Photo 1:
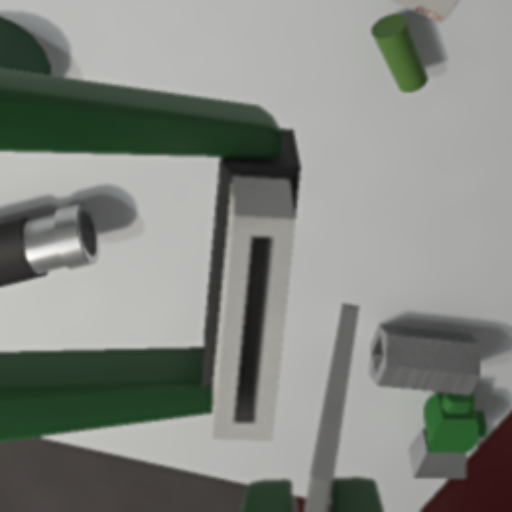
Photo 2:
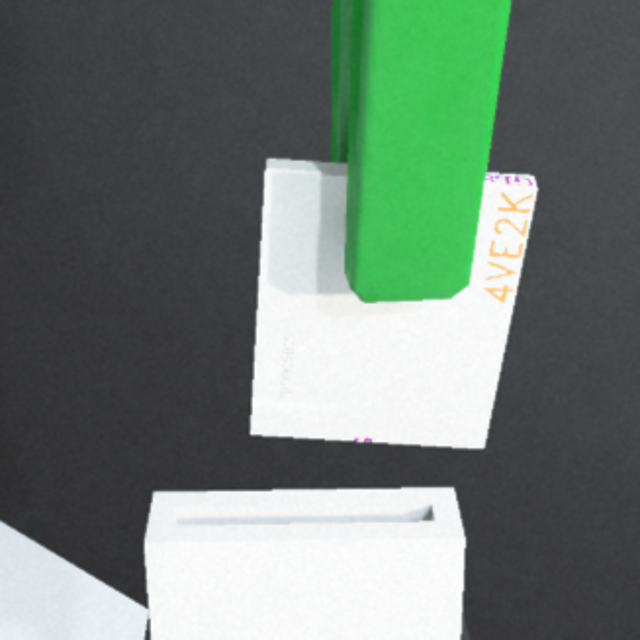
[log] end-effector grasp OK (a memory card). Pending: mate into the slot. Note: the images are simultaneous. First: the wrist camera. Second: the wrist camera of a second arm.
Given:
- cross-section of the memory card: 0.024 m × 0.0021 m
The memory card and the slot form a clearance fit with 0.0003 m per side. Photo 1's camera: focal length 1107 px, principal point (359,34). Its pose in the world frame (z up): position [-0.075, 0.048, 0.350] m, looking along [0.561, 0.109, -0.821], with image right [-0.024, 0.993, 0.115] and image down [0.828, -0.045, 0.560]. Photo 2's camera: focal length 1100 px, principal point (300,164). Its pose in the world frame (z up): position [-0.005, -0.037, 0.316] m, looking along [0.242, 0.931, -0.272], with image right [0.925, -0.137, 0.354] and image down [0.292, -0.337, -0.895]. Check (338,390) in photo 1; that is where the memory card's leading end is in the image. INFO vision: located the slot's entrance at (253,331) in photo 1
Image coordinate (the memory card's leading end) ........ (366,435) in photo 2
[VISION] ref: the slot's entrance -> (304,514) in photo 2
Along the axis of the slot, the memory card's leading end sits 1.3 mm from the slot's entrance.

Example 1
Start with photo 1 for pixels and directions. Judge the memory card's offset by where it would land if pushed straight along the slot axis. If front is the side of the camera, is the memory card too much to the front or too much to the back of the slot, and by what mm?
Too much to the back, 9 mm.
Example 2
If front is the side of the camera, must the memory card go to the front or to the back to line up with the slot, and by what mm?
To the front, 9 mm.
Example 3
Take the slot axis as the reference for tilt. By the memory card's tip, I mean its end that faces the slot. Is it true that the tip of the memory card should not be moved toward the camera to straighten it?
Yes
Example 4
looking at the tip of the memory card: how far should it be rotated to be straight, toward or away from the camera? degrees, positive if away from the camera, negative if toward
+2°
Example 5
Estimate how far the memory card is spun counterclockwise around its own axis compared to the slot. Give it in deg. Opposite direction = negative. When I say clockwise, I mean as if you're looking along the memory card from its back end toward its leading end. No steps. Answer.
-1
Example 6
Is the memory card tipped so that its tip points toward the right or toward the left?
Its tip points toward the right.
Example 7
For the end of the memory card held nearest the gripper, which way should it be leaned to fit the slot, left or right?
right
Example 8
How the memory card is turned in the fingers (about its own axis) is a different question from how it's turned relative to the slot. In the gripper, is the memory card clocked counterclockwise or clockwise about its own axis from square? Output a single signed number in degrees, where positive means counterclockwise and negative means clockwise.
-7
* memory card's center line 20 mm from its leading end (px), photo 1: (319,499)
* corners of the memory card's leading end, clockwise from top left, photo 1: (342,302), (359,304), (334,474), (317,471)
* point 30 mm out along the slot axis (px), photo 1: (260,481)
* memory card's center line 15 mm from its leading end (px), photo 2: (381,322)
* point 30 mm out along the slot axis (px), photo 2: (299,222)
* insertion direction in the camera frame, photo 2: [0.01, 0.94, 0.34]
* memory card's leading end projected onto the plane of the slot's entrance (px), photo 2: (366,445)
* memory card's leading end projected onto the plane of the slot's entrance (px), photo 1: (337,384)
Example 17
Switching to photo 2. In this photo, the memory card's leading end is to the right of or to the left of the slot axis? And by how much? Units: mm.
right, 6 mm
